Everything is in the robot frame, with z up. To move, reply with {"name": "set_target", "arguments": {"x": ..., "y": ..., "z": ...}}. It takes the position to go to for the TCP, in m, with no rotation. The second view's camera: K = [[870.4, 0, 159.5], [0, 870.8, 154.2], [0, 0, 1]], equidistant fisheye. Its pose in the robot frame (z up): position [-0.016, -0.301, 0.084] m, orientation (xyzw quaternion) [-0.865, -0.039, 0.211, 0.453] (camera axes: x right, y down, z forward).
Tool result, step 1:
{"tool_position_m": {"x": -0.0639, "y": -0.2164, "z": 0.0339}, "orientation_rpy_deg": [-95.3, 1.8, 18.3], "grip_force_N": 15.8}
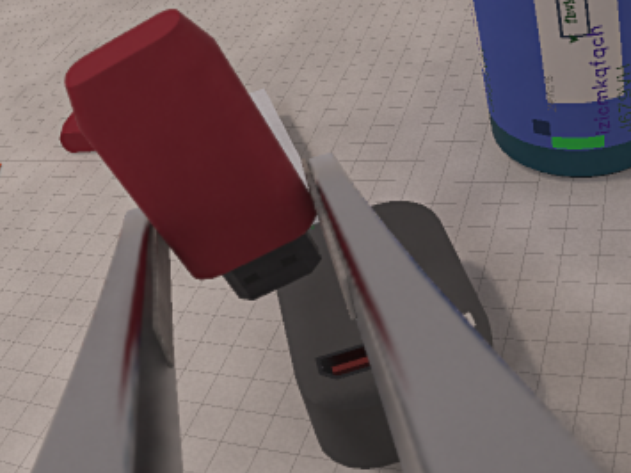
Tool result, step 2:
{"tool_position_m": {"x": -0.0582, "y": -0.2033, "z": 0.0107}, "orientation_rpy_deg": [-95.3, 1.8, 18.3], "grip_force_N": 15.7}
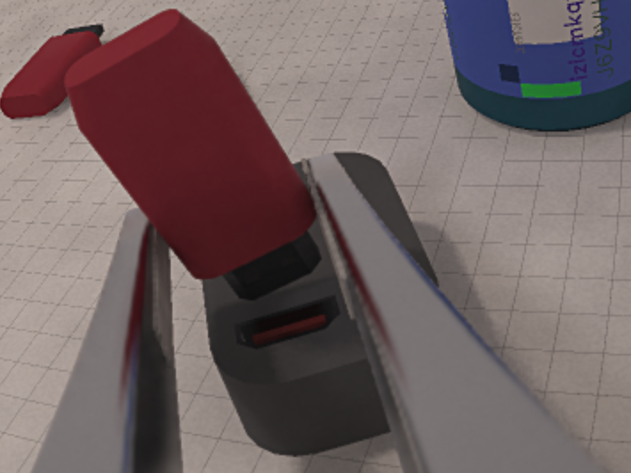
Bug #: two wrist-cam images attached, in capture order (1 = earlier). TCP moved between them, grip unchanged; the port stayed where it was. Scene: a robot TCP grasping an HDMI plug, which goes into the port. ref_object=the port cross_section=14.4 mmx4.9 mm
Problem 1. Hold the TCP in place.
{"name": "set_target", "arguments": {"x": -0.0582, "y": -0.2033, "z": 0.0107}}
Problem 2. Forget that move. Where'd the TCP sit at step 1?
{"x": -0.0639, "y": -0.2164, "z": 0.0339}
